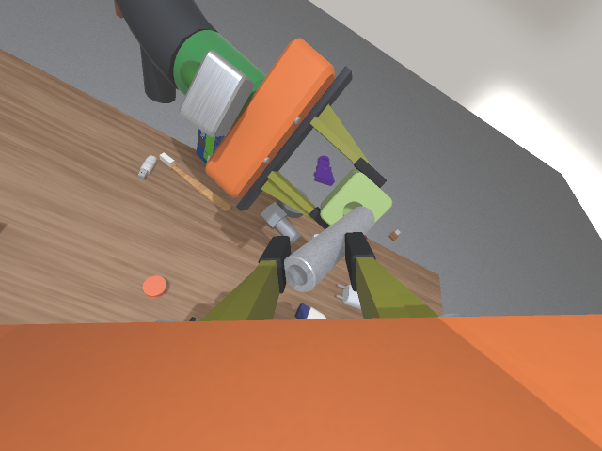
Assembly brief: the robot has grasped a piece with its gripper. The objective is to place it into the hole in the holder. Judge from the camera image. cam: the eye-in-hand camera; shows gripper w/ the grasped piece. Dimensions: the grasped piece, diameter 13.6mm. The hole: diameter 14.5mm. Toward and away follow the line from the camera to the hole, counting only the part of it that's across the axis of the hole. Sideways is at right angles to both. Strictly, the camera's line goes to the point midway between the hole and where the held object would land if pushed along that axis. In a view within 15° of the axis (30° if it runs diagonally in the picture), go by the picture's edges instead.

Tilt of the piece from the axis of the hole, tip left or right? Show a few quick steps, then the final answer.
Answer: Tip at [362, 218]
50 mm back along its center line: [316, 258]
If it were straight, that would be at [385, 258]
The difference has a component of 61.1 px left
At about 2.77 px/mm, that's 61.1 / 2.77 = 22.1 mm
Its back end leans asin(22.1 / 50) = 26° that way, so its tip points right
=> right
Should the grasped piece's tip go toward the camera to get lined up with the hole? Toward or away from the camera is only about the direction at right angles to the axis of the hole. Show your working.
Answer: Tip at [362, 218], hole at [353, 212]
Gap along the axis ≈ 33.2 mm
Pushed straight in, it lands at [354, 204]
Its miss has a component of 6.3 px toward the camera
Scale that way ≈ 1.45 px/mm
Offset = 6.3 / 1.45 = 4.3 mm
=> no
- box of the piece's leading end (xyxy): [350, 206, 374, 230]
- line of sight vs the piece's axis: 26 degrees
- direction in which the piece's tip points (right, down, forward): [0.54, -0.32, 0.78]
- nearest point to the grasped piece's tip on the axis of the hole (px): [361, 227]
